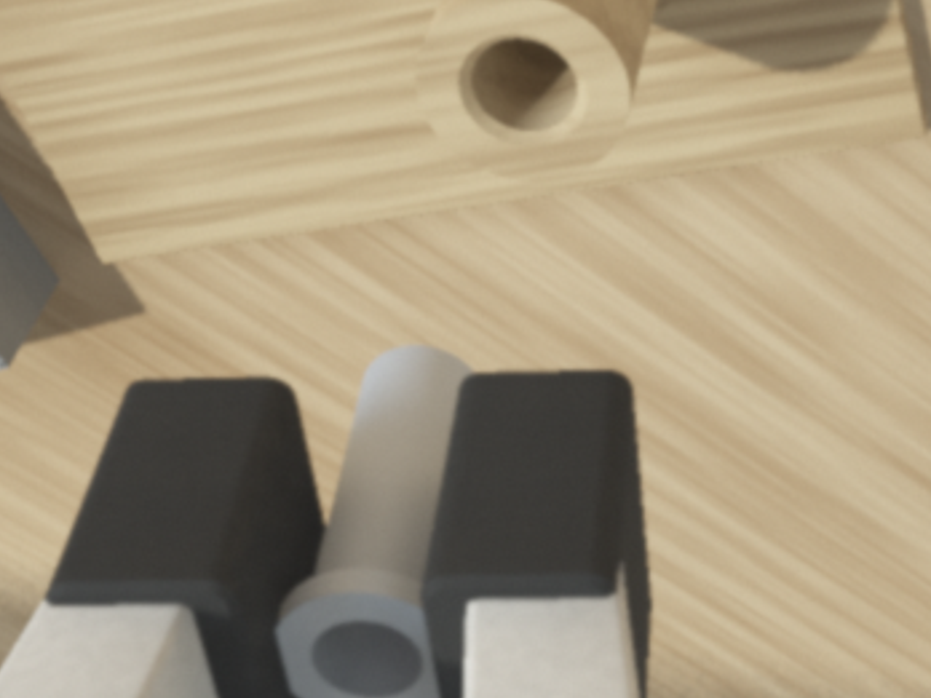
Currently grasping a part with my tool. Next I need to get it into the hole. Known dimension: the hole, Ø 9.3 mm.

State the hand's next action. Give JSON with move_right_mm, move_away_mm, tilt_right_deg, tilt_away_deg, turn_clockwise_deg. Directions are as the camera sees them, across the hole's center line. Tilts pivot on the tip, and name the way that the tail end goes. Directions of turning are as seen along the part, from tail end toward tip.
{"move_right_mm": 0.1, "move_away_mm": -0.1, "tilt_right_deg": -4, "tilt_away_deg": 3, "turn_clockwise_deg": 0}

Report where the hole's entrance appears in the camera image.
[522, 91]

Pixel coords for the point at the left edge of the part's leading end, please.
[363, 376]

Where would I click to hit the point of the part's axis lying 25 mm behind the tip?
[368, 656]

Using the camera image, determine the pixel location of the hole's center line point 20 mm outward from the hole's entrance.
[477, 228]

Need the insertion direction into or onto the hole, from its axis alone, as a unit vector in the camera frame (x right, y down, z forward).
[0.11, -0.64, 0.76]

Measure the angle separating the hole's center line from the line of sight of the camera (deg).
34 degrees

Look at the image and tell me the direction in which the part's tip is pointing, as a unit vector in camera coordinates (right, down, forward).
[0.03, -0.63, 0.78]

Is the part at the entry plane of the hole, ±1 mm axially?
No

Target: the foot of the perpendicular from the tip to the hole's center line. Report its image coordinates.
[423, 392]

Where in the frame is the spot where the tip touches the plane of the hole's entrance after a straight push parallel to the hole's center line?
[521, 91]
